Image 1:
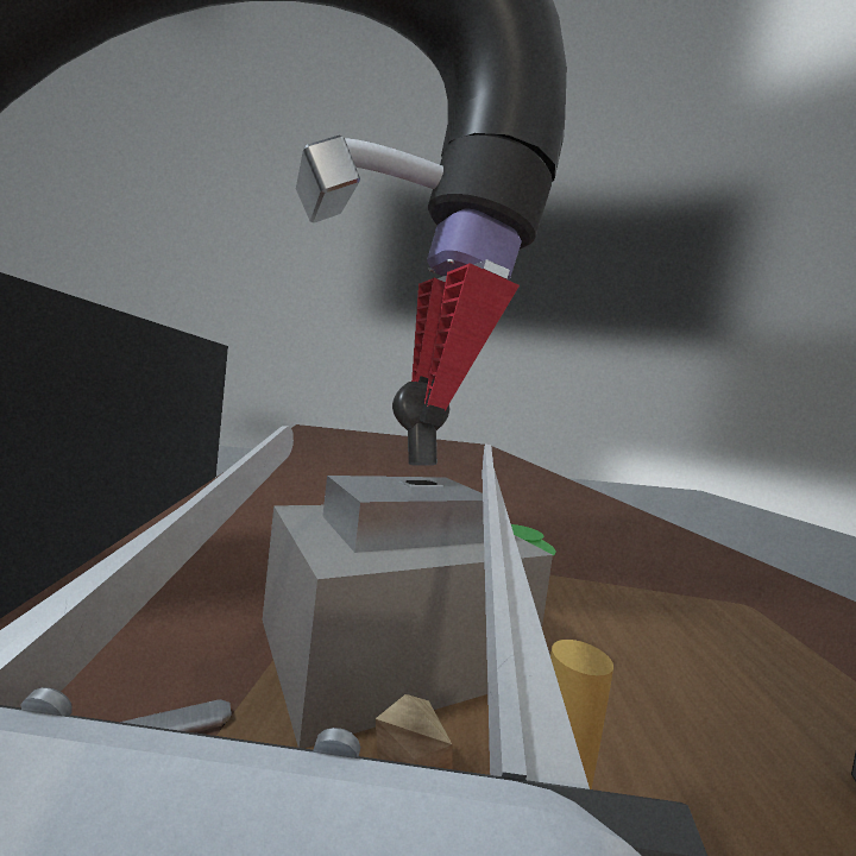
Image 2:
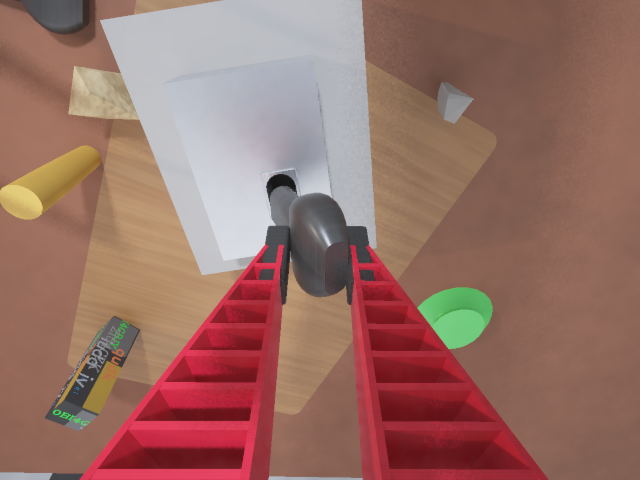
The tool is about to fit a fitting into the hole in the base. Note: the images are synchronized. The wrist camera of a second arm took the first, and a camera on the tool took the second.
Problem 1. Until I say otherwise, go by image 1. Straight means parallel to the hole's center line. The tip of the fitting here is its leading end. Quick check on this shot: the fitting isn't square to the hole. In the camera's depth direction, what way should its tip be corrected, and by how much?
Away from the camera, 18°

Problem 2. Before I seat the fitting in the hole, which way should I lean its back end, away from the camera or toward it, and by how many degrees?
Toward the camera, by 18 degrees.

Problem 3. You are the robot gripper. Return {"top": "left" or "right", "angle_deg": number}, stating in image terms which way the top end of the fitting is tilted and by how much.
{"top": "left", "angle_deg": 9}
